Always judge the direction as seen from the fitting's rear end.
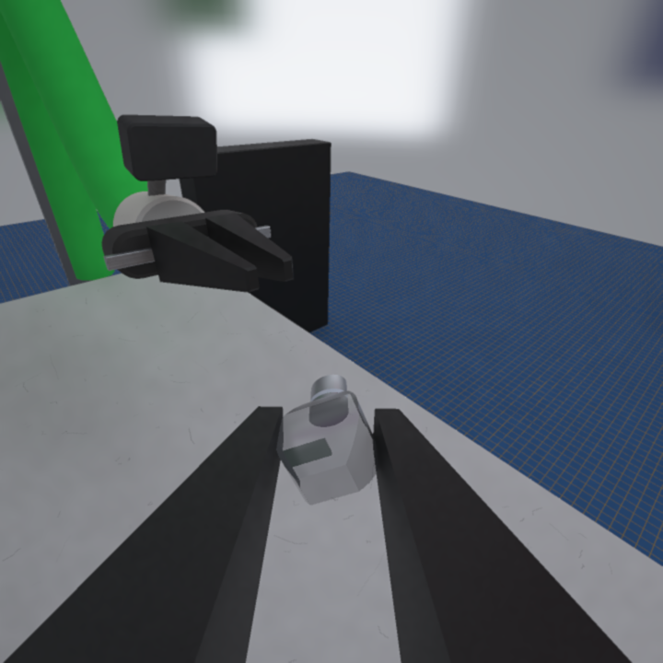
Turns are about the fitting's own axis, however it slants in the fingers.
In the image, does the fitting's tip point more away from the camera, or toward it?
Away
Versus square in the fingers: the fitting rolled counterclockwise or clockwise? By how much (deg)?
23 deg counterclockwise
